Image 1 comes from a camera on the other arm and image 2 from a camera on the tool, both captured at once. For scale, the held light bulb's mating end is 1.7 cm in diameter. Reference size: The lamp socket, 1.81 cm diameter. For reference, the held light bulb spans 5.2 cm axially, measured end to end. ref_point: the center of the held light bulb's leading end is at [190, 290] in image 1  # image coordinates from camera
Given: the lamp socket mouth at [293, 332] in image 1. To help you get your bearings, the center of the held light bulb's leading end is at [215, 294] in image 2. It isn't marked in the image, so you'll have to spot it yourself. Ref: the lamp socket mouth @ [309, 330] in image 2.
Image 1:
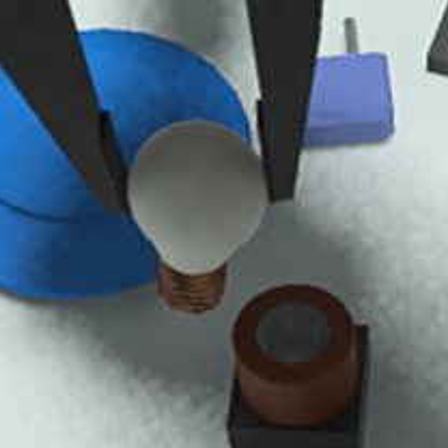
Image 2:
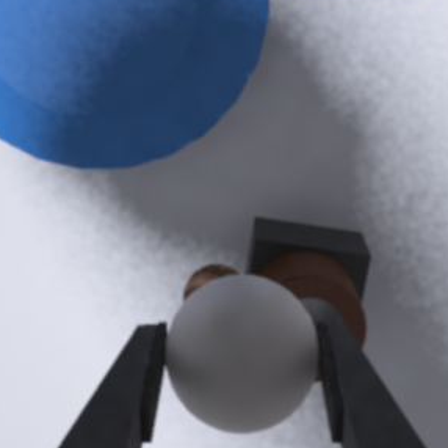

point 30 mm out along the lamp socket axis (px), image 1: [283, 258]
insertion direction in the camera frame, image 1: [0.01, 0.53, 0.85]
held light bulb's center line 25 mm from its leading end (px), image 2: [232, 331]
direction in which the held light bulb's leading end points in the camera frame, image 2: [-0.19, -0.17, 0.97]
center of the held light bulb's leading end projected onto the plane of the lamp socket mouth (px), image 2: [215, 287]
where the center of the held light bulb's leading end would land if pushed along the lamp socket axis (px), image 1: [193, 301]

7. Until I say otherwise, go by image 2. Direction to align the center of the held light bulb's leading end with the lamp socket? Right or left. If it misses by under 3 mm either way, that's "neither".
right

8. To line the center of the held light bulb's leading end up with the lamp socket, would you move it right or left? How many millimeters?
23.6 mm right

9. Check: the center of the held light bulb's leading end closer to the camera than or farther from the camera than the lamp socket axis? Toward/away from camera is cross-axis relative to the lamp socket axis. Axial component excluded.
closer

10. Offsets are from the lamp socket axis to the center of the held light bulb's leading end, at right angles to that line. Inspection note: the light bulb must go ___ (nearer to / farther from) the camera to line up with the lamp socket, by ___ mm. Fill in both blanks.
Farther from, 13.8 mm

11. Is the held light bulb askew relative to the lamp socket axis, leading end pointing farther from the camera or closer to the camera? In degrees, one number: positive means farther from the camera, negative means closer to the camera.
1

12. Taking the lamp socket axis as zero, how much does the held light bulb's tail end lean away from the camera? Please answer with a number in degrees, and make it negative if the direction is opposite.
-1

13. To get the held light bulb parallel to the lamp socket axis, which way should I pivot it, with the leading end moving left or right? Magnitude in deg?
11 degrees right

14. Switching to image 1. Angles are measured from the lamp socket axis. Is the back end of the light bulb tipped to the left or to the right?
right

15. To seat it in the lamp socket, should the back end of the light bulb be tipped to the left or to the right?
left

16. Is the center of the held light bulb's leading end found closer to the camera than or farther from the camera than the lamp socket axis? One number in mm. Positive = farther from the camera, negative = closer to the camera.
15.0

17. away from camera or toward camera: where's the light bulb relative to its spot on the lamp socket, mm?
away from camera, 15.0 mm
